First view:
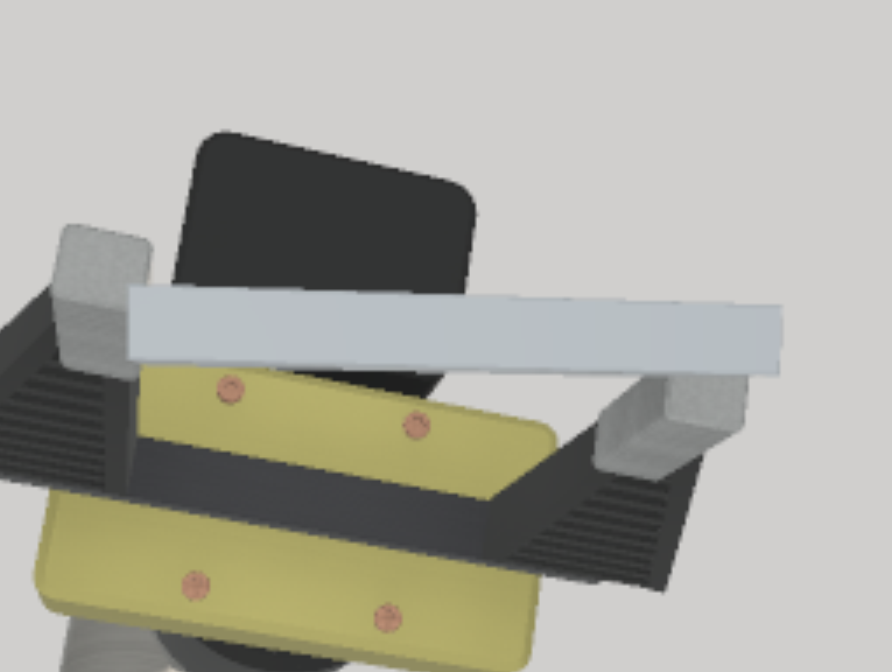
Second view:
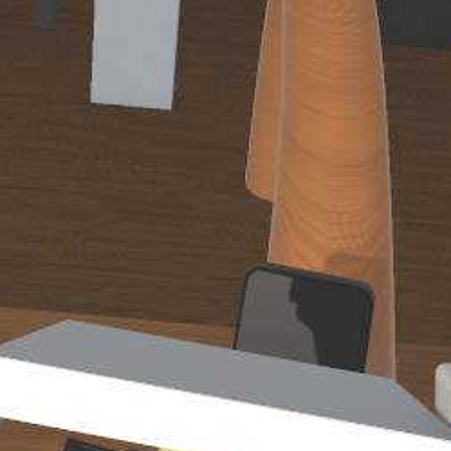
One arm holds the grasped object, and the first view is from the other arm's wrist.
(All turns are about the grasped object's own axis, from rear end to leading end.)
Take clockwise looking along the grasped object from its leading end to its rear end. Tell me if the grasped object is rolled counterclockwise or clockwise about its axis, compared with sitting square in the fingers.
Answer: Counterclockwise
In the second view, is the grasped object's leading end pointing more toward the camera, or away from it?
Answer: Away
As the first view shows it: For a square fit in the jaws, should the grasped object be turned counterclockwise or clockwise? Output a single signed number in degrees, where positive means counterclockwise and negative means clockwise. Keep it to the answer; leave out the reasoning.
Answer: -10
